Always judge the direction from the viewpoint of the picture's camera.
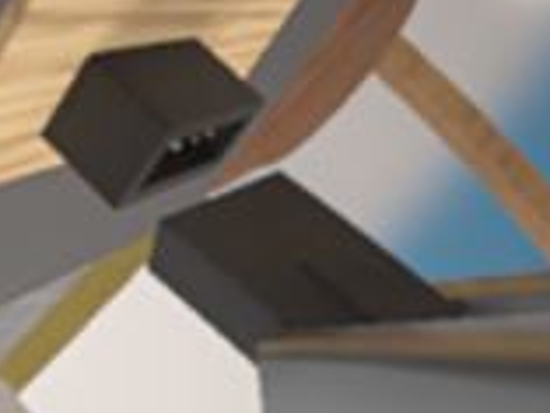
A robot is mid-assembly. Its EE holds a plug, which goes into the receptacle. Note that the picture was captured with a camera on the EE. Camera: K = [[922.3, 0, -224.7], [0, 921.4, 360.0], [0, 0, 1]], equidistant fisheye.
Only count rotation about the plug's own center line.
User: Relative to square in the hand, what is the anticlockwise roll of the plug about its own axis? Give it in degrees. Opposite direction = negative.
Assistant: +12

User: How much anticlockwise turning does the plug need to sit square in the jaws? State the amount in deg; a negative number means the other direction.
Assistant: -12
